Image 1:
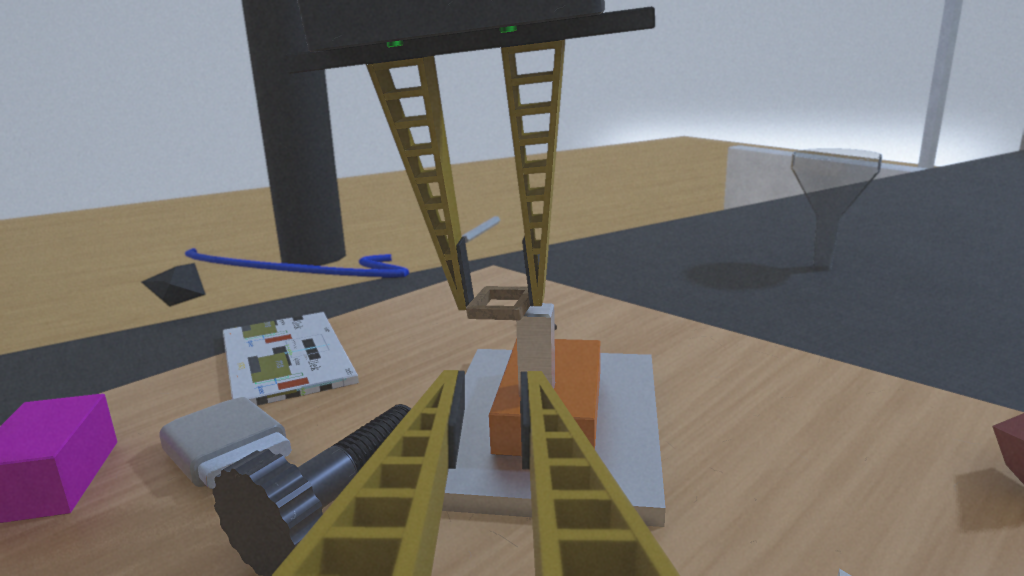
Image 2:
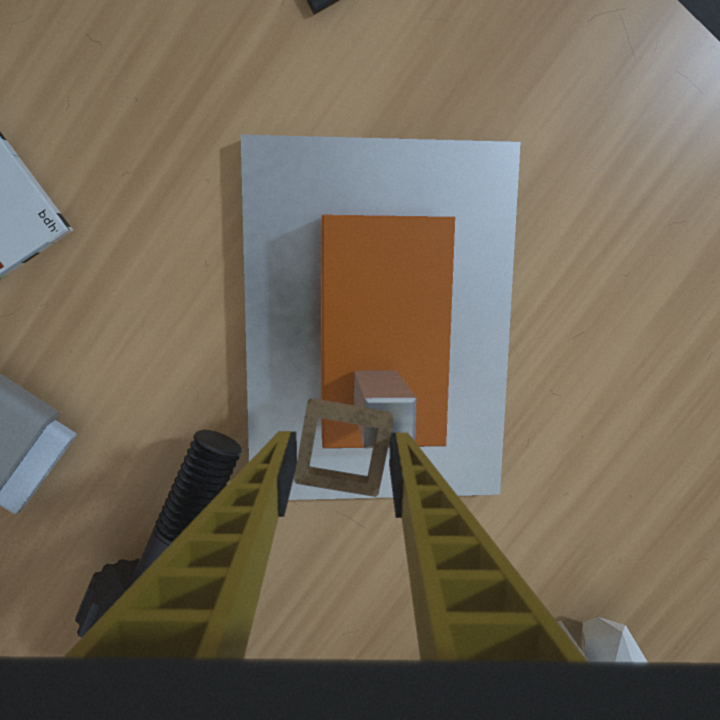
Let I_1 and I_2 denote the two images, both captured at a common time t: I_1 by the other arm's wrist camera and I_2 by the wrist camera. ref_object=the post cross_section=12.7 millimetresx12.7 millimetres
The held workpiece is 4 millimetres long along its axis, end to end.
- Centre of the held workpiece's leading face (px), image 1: (502, 307)
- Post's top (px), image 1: (535, 308)
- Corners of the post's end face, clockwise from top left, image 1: (522, 302), (551, 303), (548, 314), (518, 313)
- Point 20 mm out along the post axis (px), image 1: (534, 256)
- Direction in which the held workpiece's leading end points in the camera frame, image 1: [0.12, 0.92, 0.38]
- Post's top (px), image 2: (390, 424)
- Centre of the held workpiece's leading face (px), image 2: (343, 444)
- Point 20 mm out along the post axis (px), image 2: (403, 452)
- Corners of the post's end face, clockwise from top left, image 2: (368, 402), (413, 402), (412, 445), (368, 446)
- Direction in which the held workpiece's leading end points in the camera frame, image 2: [0.00, -0.24, 0.97]
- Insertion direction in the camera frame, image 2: [-0.08, -0.18, 0.98]
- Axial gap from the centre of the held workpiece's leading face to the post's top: 1.5 mm
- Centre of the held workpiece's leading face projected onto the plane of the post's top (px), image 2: (343, 442)
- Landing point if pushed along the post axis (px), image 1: (502, 311)
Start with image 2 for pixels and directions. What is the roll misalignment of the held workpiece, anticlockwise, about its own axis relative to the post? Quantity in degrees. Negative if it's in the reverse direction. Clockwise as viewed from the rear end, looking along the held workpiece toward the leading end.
-9.6
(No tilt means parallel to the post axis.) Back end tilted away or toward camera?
away
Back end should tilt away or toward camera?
toward
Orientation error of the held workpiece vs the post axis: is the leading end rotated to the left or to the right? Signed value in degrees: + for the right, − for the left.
5.5
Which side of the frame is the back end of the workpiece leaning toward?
Left
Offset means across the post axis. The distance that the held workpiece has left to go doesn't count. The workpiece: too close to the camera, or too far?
Too far
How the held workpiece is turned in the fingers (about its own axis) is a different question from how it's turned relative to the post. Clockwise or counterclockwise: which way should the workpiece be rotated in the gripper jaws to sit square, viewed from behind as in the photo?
Counterclockwise
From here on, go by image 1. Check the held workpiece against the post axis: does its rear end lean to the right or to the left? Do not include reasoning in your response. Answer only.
Left
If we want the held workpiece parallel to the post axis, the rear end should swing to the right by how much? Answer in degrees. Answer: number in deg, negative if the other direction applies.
5.1
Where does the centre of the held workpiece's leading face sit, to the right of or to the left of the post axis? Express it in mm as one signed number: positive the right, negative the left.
-12.0
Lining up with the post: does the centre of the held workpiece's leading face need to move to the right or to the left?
Right
